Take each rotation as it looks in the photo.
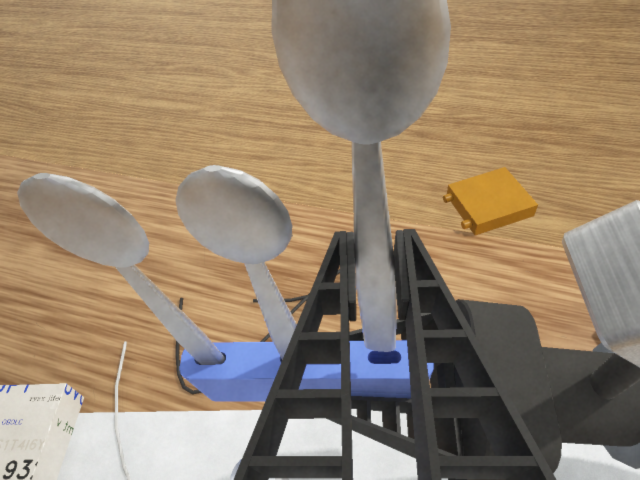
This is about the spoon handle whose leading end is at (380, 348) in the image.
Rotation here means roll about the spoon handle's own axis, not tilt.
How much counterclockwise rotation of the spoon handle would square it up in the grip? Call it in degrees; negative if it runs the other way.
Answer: +7.2
